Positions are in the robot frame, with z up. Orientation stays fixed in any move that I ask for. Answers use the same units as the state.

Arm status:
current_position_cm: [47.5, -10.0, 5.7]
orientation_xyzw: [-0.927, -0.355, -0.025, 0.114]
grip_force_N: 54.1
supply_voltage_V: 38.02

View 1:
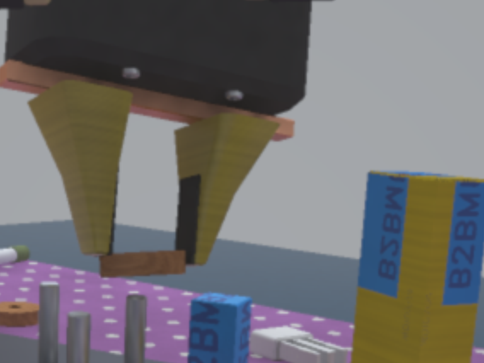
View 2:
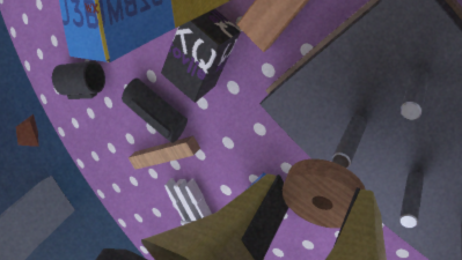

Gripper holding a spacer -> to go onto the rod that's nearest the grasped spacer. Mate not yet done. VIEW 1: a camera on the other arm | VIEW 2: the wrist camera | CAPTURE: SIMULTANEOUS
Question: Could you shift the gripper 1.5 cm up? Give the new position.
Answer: [47.5, -10.0, 7.2]
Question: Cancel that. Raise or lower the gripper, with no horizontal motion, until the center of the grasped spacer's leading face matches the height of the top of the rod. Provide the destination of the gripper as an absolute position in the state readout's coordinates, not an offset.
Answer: [47.5, -10.0, 5.2]
